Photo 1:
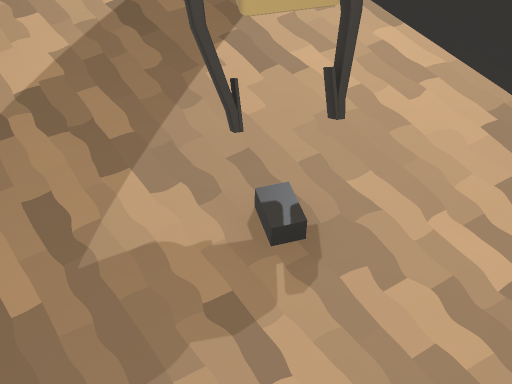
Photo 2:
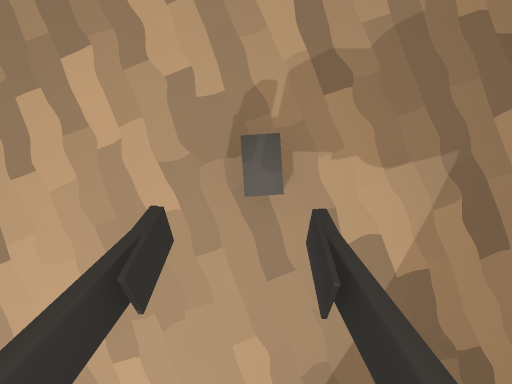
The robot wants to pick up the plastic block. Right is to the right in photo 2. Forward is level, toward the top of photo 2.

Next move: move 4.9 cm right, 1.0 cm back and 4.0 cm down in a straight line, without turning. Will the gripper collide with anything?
No.
